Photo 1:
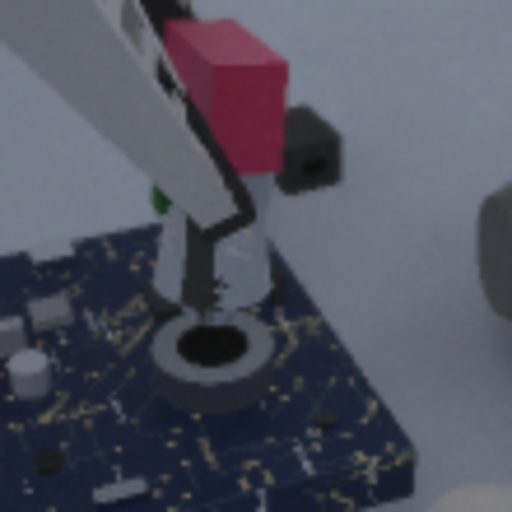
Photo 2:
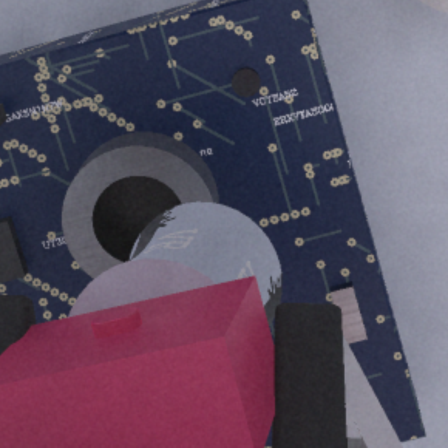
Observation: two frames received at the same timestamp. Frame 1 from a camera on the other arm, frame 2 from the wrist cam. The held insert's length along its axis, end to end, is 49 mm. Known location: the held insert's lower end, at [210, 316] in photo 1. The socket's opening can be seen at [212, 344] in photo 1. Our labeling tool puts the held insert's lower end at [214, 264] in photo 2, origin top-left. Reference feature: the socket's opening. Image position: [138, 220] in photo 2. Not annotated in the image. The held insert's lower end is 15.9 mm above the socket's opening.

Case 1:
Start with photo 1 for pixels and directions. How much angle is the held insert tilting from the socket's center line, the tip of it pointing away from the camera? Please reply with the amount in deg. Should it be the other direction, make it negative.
-8
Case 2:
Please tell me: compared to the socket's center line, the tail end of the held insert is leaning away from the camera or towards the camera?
Away
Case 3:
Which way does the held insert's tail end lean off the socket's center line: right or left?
Right
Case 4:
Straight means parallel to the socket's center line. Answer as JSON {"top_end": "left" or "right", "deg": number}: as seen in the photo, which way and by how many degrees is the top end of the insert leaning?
{"top_end": "right", "deg": 6}
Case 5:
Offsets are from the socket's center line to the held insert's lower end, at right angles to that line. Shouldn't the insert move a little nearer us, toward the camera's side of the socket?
No
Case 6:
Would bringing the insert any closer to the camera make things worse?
Yes
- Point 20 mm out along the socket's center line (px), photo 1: [207, 257]
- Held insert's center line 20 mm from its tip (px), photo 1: [215, 211]
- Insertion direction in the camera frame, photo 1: [0.04, 0.78, 0.63]
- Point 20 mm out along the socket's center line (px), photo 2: [118, 275]
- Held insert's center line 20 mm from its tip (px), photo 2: [180, 316]
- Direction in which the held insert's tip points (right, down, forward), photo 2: [0.14, -0.04, 0.99]
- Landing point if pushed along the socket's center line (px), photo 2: [221, 222]
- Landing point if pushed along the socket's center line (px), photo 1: [214, 385]
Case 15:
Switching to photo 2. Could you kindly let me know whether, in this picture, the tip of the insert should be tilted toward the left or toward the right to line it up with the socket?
The tip should be tilted toward the left.
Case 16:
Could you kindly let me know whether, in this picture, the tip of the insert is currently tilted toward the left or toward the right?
The tip is tilted toward the right.
